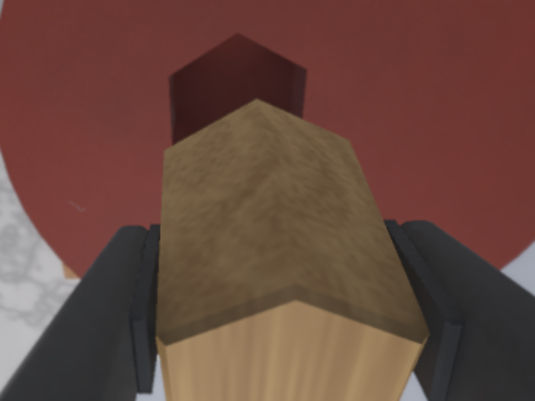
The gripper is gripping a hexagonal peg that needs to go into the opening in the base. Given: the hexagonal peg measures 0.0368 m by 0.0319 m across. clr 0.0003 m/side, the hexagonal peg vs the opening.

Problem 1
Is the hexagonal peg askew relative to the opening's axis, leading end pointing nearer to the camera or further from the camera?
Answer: Nearer
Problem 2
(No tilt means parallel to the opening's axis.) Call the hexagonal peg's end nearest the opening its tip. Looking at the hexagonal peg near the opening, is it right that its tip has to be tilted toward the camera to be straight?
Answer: No
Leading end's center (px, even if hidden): x=252, y=182
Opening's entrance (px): x=235, y=110
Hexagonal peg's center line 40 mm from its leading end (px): x=282, y=371
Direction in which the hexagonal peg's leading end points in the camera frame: [0.07, -0.67, 0.74]
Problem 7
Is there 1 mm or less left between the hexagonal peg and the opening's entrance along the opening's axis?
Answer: No
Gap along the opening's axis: 36.3 mm
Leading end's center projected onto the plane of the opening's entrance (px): x=240, y=109
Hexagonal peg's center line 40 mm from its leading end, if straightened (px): x=278, y=341
